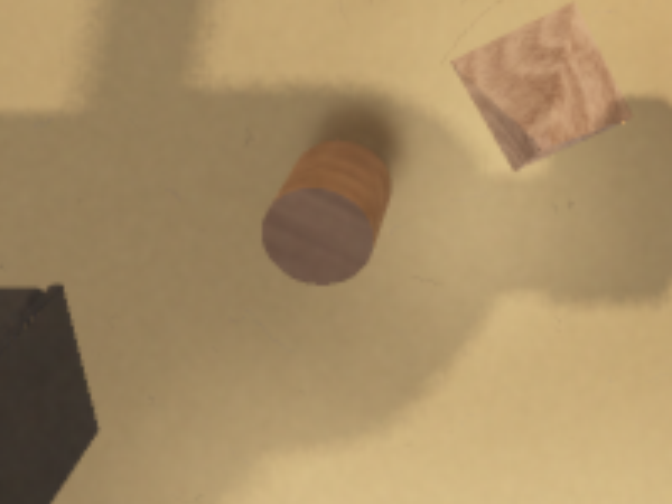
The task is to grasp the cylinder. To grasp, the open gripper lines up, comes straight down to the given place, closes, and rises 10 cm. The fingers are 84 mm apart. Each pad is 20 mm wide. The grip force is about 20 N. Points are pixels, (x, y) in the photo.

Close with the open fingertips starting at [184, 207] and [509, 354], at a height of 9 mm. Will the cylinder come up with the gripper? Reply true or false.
false
